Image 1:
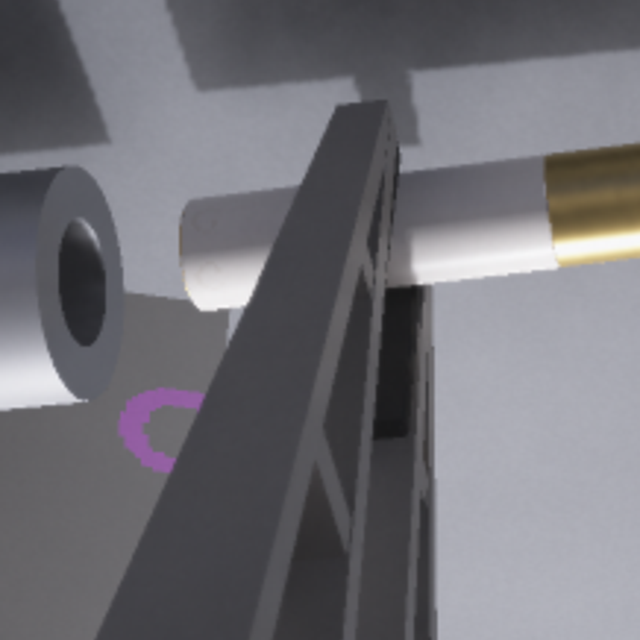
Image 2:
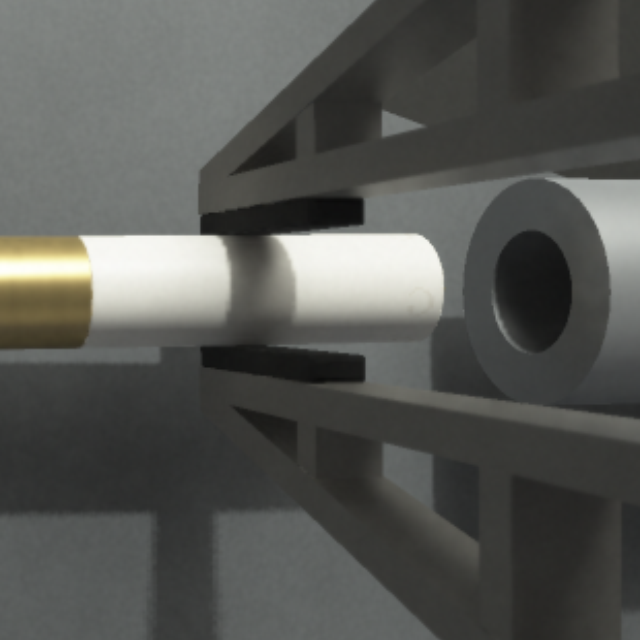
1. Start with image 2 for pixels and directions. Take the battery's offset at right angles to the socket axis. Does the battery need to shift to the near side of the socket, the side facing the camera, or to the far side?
near
